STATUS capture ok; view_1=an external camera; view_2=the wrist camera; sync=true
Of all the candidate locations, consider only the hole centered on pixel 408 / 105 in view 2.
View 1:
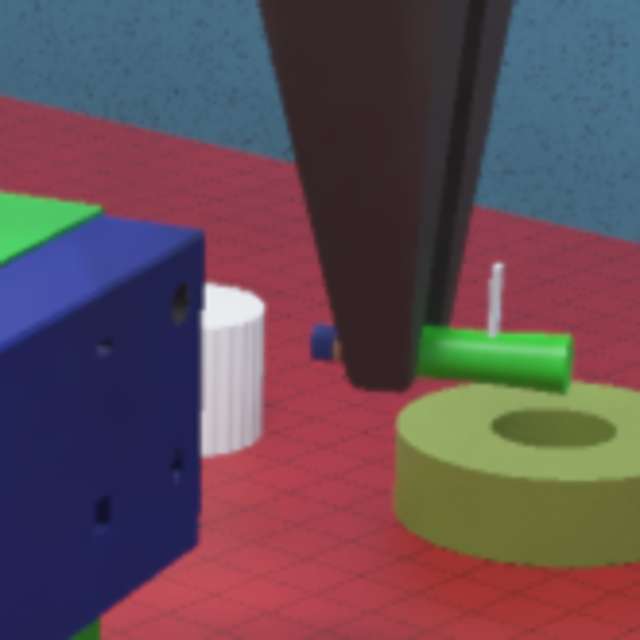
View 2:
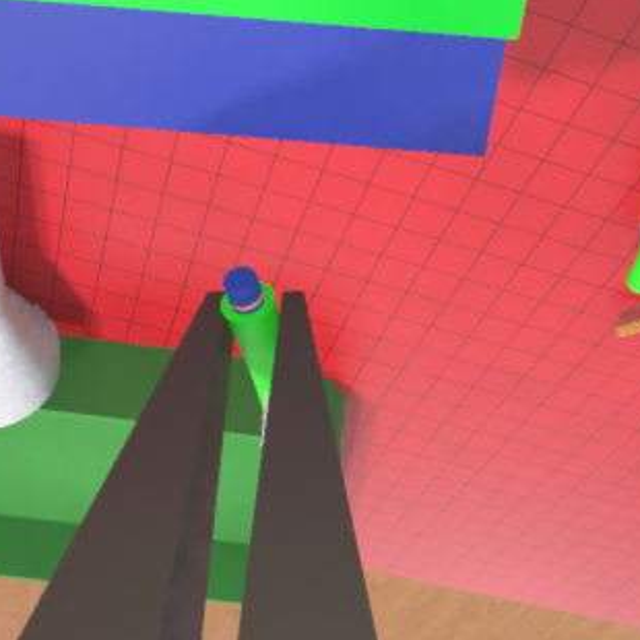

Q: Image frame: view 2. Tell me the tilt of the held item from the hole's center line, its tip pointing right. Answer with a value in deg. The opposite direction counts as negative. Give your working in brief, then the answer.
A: Tip at [239, 278]
10 mm back along its center line: [256, 326]
If it were straight, that would be at [243, 325]
The difference has a component of 13.3 px right
At about 7.39 px/mm, that's 13.3 / 7.39 = 1.8 mm
Its tail end leans asin(1.8 / 10) = 10° that way, so its tip points left
Answer: -10
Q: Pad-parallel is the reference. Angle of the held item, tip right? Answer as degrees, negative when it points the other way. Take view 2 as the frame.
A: -8
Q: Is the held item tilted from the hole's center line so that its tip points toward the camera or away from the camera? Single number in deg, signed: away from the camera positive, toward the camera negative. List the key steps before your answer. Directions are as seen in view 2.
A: Tip at [239, 278]
10 mm back along its center line: [256, 326]
If it were straight, that would be at [243, 325]
The difference has a component of 1.2 px toward the camera
At about 5.91 px/mm, that's 1.2 / 5.91 = 0.2 mm
Its tail end leans asin(0.2 / 10) = 1° that way, so its tip points away from the camera
Answer: +1
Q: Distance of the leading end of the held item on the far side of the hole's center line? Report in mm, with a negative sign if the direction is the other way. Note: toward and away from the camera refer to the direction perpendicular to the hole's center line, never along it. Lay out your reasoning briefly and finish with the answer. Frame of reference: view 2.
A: View 2: tip at [239, 278], hole at [408, 105]
View 1: tip at [313, 342], hole at [180, 303]
Let g be the gap along the axis, d the offset away from view 2's camera, and s the offset to the right in view 2
s ≈ -19.8 mm
In view 2 it looks 23.8 mm out along the axis: 0.77 g - 0.63 d - 0.08 s = 23.8
In view 1 it looks 2.3 mm across the axis (down is positive): 0.98 d - 0.21 s = 2.3
Solving: g = 27.3 mm, d = -1.9 mm
Answer: -1.9
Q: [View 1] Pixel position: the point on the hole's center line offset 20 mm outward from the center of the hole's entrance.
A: [321, 324]
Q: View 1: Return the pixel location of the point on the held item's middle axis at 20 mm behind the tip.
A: [475, 356]
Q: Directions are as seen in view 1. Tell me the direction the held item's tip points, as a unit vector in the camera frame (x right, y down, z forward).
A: [-0.96, -0.10, 0.26]
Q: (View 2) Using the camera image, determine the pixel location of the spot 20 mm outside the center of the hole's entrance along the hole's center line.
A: [396, 230]
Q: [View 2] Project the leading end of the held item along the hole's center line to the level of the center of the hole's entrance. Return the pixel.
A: [223, 114]
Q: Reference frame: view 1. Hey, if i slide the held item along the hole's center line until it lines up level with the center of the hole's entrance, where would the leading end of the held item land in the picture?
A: [114, 311]
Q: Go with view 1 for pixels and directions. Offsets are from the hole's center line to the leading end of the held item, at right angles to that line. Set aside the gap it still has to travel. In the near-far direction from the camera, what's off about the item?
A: It's too near the camera.
